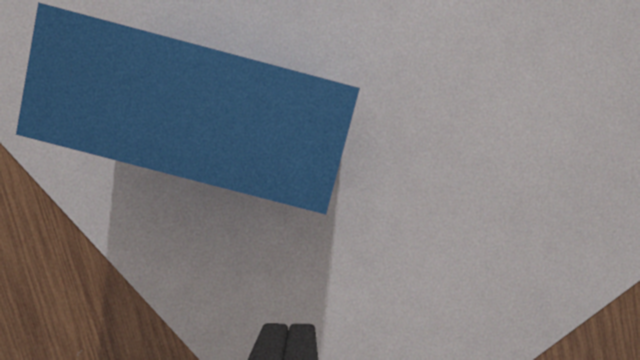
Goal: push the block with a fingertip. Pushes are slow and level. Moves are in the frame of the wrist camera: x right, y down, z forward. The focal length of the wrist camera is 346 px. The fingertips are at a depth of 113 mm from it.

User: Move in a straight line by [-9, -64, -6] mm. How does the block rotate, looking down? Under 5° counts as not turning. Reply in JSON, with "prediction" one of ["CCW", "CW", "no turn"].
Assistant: {"prediction": "CCW"}

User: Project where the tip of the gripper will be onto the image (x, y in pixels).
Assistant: [257, 150]

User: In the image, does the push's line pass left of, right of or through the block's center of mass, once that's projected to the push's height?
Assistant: Right of it
